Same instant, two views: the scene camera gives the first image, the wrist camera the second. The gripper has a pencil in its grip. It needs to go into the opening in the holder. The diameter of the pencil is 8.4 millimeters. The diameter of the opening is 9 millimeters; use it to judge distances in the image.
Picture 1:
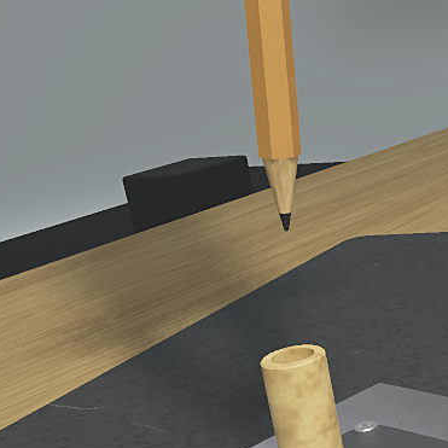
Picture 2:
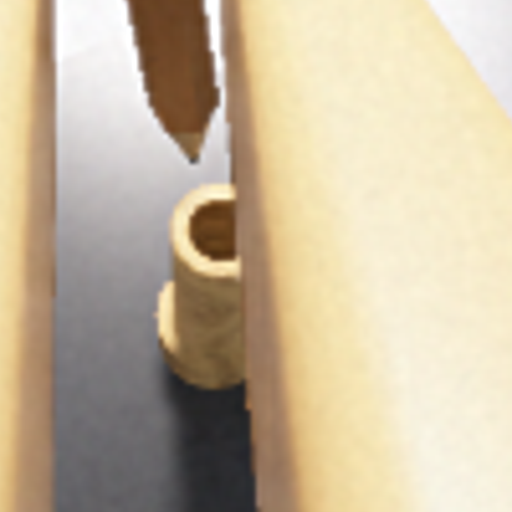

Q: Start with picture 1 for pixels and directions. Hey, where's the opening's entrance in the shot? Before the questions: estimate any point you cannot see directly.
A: (292, 355)
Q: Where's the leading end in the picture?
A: (286, 230)
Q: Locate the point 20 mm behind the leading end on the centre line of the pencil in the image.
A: (277, 130)
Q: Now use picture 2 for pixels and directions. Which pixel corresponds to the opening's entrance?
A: (220, 230)
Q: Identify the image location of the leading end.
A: (194, 162)
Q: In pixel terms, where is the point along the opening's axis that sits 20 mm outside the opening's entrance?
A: (225, 172)
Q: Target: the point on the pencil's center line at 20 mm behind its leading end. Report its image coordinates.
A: (180, 82)
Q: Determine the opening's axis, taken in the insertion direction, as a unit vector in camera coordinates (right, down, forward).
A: [0.09, 0.51, 0.86]
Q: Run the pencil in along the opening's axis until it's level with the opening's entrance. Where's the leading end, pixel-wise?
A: (191, 236)
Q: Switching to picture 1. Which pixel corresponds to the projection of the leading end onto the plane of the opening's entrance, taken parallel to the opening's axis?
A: (309, 349)
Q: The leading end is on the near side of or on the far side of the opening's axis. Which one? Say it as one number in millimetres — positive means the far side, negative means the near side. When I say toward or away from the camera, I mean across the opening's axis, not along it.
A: 1.5
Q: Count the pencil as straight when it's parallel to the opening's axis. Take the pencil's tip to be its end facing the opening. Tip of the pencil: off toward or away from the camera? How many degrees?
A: Away, 2.1°
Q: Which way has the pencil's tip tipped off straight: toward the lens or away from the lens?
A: Away from the lens, by 2.1°.
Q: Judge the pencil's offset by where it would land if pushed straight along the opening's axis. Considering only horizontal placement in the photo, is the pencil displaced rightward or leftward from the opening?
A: It's displaced rightward.
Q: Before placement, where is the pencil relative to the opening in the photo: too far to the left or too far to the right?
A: It's too far to the right.
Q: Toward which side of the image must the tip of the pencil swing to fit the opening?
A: Right
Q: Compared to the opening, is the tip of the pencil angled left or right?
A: Left.
